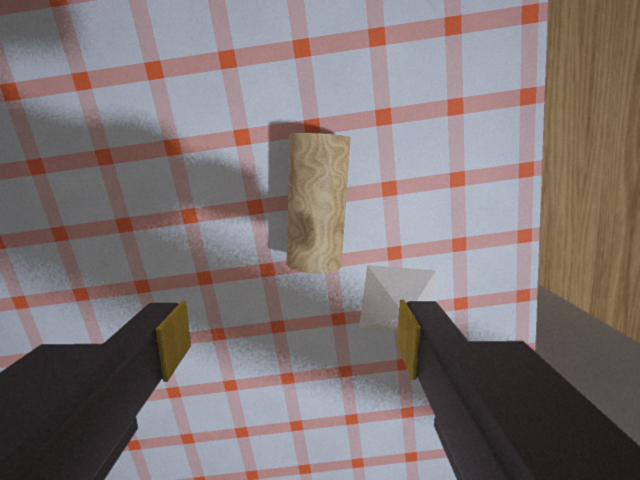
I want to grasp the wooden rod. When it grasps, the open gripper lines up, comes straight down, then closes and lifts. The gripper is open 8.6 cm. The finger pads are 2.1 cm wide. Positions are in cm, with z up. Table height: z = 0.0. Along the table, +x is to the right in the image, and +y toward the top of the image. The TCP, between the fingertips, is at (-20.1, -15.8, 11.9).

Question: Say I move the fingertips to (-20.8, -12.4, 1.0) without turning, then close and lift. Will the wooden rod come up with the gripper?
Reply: Yes.

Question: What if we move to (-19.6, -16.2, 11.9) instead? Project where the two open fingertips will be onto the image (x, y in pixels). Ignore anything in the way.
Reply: (203, 332) and (410, 331)

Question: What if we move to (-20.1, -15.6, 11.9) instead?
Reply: (188, 318) and (398, 316)

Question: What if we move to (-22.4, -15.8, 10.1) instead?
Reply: (156, 304) and (341, 303)

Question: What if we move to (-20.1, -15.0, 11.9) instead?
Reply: (187, 305) and (399, 303)

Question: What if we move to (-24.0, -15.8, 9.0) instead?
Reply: (133, 295) and (307, 294)

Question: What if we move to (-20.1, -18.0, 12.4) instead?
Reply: (189, 377) and (397, 376)

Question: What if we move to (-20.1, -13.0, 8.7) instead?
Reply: (208, 237) and (385, 237)

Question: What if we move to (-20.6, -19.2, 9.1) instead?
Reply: (206, 355) and (371, 354)
